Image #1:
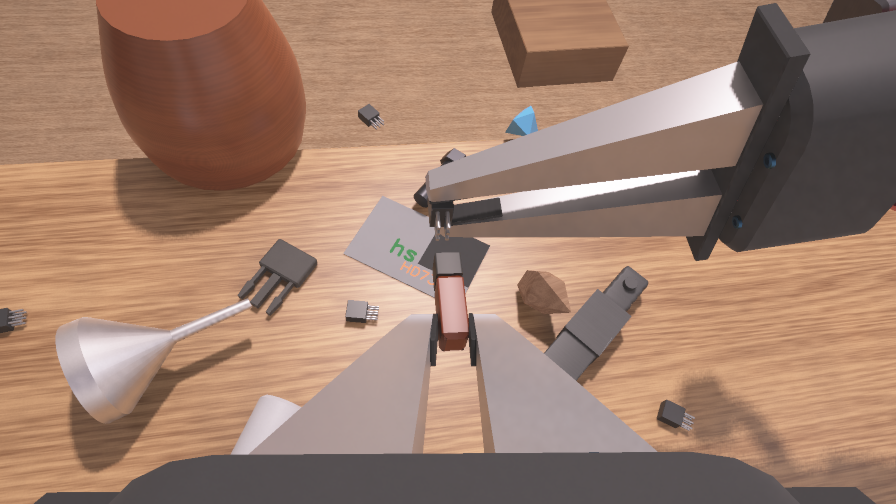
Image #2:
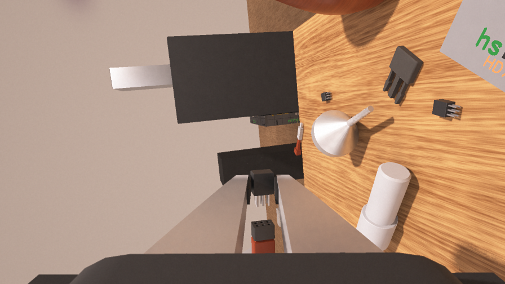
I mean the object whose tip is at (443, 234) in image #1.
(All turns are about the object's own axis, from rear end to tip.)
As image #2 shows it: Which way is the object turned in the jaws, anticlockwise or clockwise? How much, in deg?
anticlockwise, 14.2 deg
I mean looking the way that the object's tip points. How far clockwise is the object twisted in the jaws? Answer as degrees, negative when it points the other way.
-14.2
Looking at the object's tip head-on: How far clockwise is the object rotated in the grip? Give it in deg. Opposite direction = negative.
14.2
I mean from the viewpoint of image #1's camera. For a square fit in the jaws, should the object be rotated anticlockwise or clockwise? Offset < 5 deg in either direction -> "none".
anticlockwise
